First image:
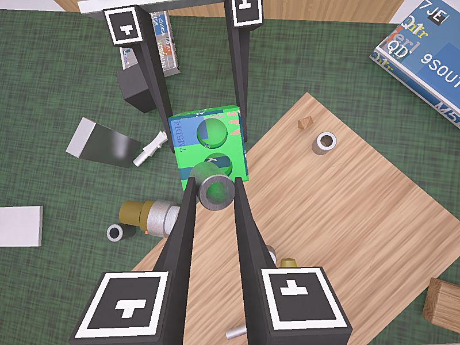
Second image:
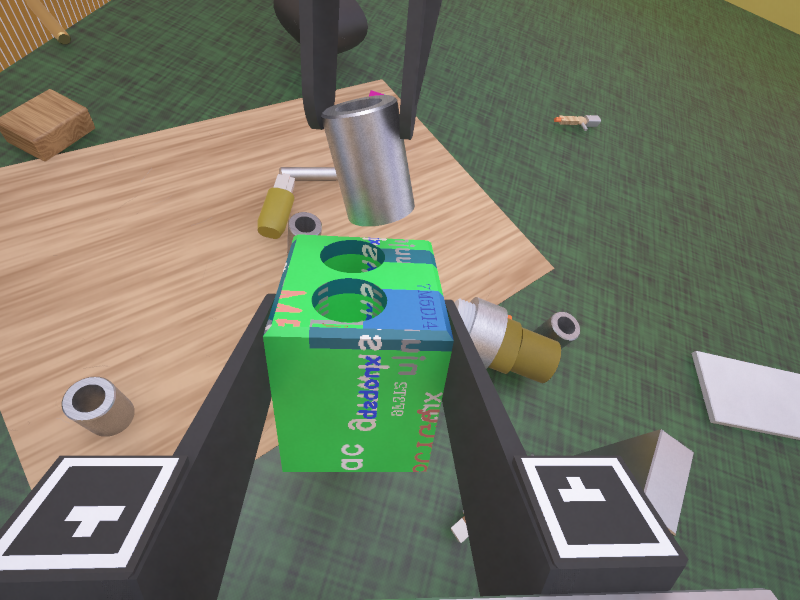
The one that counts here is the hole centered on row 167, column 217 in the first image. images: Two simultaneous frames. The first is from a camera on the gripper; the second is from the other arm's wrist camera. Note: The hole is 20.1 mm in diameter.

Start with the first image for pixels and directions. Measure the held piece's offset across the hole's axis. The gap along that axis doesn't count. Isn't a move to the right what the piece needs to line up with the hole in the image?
Yes
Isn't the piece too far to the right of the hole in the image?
No
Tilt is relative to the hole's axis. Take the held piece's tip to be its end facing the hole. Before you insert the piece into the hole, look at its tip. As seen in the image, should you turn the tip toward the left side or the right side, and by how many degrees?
The right side, 15 degrees
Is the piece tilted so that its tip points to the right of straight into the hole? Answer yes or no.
no
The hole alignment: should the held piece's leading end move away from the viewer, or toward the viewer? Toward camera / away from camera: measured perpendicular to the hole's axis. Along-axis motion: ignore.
toward
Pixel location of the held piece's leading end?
(205, 177)
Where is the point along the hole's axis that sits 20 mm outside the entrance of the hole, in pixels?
(218, 176)
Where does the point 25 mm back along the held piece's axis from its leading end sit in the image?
(215, 190)
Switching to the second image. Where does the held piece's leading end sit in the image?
(381, 210)
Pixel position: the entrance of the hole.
(352, 255)
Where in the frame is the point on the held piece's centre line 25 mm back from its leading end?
(362, 121)
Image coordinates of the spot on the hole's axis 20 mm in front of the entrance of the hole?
(353, 194)
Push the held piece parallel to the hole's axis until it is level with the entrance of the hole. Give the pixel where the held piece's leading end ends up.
(378, 255)
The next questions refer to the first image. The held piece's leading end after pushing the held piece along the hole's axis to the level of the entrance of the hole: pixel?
(206, 170)
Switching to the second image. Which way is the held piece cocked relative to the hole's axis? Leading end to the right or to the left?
right
